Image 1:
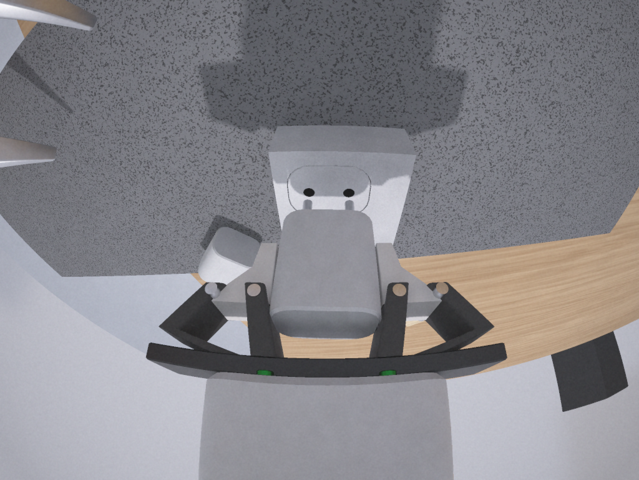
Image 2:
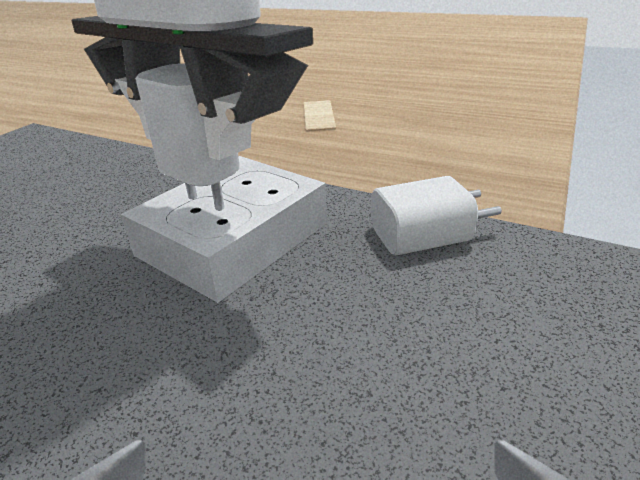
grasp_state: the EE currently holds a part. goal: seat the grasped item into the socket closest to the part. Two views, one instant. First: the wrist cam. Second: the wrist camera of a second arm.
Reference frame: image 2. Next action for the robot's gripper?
It's lined up and straight, so slide it straight in.

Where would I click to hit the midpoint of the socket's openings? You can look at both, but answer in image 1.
(328, 192)

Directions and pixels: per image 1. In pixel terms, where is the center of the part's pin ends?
(328, 202)

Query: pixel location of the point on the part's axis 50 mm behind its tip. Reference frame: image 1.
(325, 301)

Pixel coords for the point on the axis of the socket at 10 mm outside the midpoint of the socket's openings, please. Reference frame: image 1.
(328, 207)

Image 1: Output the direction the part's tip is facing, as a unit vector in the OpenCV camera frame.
[0.03, -0.76, 0.64]

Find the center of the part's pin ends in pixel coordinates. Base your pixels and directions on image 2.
(206, 203)

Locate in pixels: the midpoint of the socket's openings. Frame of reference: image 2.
(208, 215)

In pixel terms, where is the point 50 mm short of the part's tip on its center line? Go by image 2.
(184, 97)

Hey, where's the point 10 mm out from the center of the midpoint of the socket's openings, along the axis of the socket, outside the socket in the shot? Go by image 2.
(205, 197)

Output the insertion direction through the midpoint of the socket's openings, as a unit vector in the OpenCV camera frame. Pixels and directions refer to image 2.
[0.04, 0.83, 0.56]

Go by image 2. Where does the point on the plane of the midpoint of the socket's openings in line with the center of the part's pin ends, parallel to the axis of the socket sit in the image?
(208, 216)

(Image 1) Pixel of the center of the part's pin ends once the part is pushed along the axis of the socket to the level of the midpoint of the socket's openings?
(328, 192)

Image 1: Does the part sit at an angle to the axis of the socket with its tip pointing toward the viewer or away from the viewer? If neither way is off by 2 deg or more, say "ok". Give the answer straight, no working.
ok
